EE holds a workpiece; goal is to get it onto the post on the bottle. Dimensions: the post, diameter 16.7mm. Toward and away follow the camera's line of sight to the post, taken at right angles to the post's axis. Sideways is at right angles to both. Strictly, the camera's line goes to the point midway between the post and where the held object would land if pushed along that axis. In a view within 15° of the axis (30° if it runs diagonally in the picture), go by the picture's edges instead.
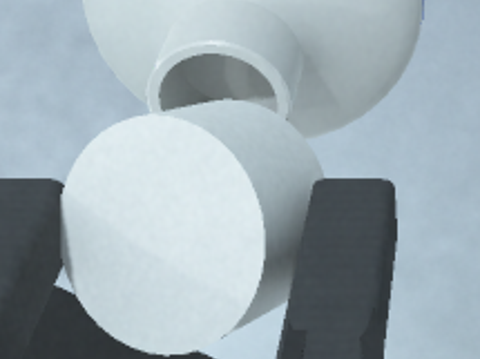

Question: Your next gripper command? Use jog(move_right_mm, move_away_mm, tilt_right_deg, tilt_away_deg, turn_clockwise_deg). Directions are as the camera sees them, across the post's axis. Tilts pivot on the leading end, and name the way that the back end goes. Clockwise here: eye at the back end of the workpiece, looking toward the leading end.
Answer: jog(-5.1, 0.4, 27, 21, 0)
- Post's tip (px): (218, 102)
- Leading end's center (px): (234, 206)
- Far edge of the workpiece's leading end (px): (187, 295)
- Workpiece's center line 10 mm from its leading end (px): (180, 226)
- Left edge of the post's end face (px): (147, 82)
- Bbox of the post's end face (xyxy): [146, 42, 290, 159]
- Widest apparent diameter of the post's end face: 146 px
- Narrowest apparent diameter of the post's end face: 114 px
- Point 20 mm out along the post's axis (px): (177, 218)
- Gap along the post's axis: 16.5 mm
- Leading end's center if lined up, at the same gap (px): (185, 196)
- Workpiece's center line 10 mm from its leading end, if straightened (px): (214, 274)
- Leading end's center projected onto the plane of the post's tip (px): (262, 112)
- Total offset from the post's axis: 5.1 mm
